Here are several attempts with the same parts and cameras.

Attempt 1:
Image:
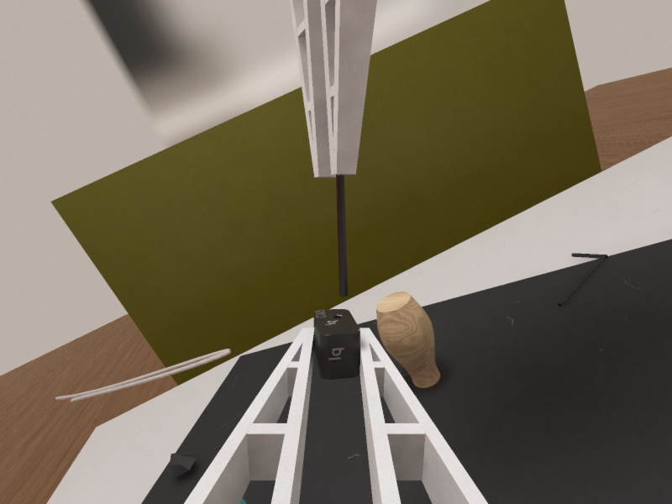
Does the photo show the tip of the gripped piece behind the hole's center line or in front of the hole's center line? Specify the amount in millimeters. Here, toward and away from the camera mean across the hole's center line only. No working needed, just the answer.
behind, 0.7 mm
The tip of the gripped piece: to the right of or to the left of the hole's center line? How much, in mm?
right, 2.4 mm

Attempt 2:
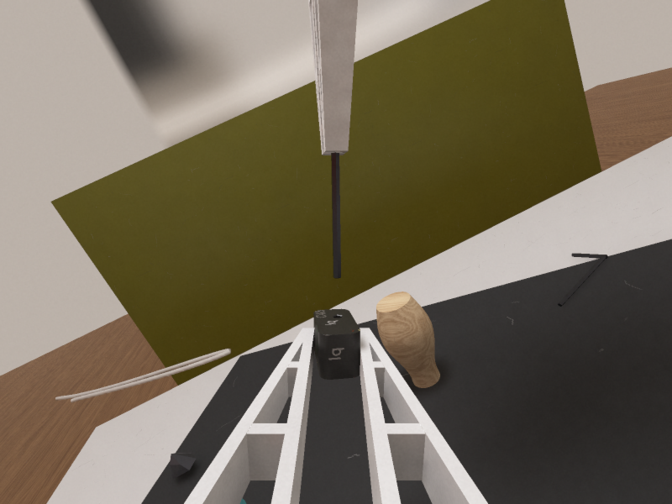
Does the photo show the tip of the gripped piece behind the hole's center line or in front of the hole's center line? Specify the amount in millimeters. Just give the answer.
0.0 mm
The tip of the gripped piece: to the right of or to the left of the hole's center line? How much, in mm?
0.0 mm

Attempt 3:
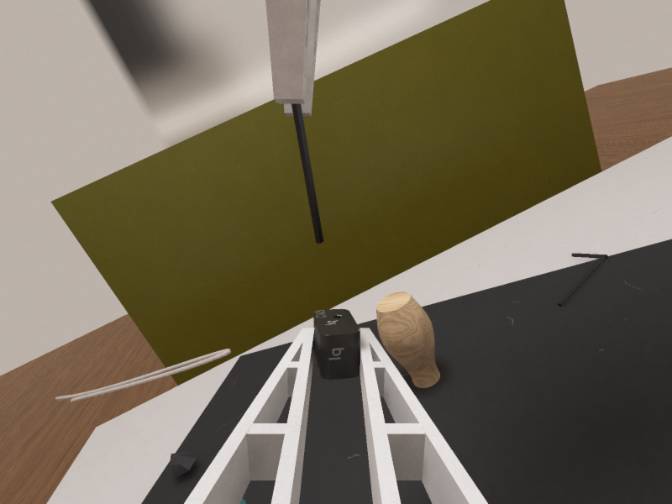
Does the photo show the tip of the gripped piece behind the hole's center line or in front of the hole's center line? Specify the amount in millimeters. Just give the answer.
in front, 0.5 mm
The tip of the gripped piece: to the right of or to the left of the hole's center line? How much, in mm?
left, 6.3 mm

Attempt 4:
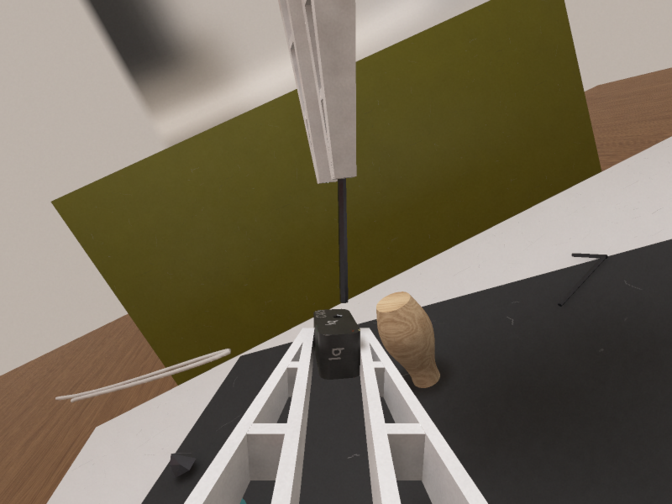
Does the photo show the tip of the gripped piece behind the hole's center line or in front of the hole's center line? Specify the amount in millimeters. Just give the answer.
in front, 2.0 mm
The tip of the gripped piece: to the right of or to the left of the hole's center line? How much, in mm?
right, 2.5 mm

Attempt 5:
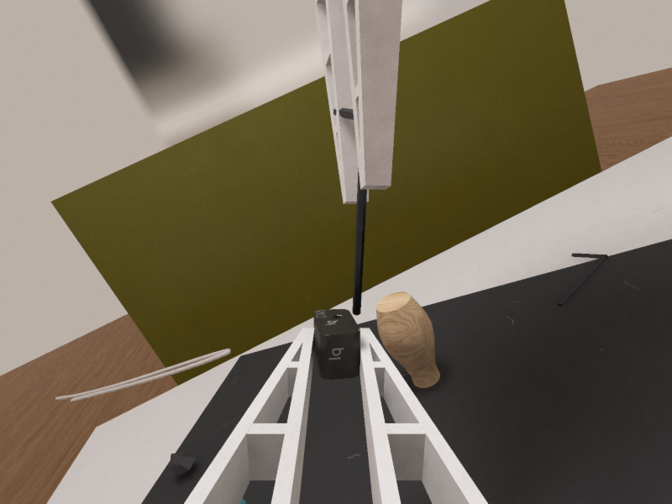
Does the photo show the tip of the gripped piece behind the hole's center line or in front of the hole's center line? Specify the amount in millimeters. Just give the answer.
behind, 1.8 mm
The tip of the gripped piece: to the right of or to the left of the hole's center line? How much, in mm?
right, 7.3 mm

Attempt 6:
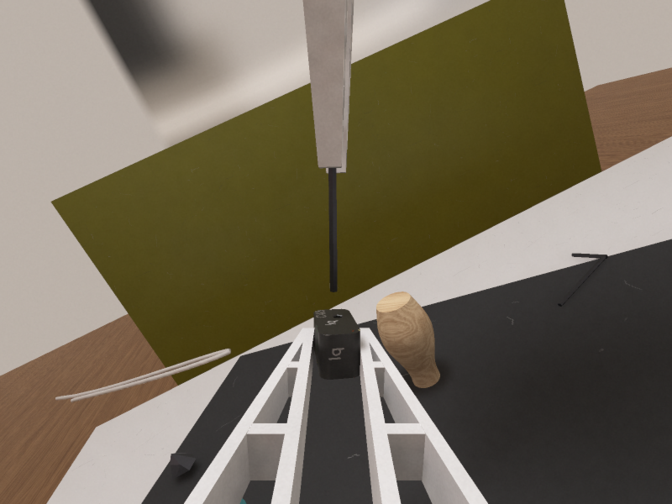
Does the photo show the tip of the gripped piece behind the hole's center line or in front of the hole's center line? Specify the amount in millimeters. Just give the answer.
behind, 1.0 mm
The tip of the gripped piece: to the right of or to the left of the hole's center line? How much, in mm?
left, 1.5 mm
